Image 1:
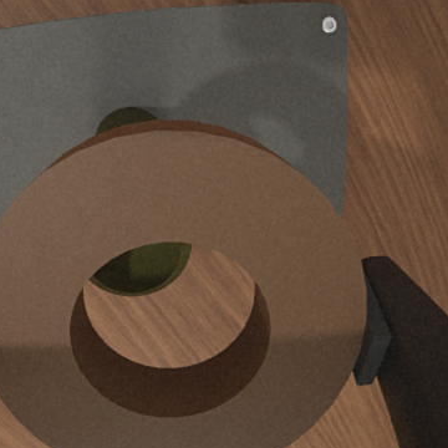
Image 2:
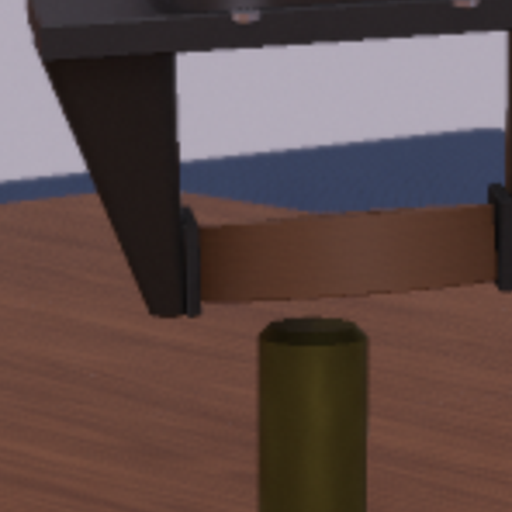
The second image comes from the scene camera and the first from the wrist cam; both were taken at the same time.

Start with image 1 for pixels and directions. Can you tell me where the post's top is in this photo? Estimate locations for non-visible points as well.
[131, 251]
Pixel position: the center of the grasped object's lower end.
[169, 295]
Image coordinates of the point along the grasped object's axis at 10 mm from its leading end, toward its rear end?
[170, 329]
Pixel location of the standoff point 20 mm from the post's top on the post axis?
[132, 333]
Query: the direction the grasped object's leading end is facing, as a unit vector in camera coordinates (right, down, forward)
[0.09, -0.32, 0.94]
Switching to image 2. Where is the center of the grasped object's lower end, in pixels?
[346, 289]
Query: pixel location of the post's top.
[312, 324]
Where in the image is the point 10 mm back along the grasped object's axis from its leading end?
[342, 227]
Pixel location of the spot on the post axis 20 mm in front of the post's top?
[312, 202]
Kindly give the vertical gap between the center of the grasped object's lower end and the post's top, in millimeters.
6 mm
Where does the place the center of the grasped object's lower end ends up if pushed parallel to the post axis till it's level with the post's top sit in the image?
[346, 328]
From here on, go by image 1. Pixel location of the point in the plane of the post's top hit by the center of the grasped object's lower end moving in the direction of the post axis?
[166, 273]
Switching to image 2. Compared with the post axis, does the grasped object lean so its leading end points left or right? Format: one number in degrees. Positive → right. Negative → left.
4
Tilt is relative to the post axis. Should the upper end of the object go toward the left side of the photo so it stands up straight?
No
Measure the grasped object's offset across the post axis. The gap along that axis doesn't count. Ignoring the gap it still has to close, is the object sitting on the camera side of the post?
Yes
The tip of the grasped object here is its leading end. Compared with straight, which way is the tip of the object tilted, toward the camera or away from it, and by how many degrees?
Toward the camera, 7°
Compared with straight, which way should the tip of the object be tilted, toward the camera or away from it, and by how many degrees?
Away from the camera, 7°
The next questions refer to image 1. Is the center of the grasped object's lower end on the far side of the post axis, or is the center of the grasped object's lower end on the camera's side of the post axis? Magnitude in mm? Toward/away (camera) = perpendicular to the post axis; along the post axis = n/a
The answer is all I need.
Far side, 4 mm
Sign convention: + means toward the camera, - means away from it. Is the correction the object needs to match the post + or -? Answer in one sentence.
The correction is +.
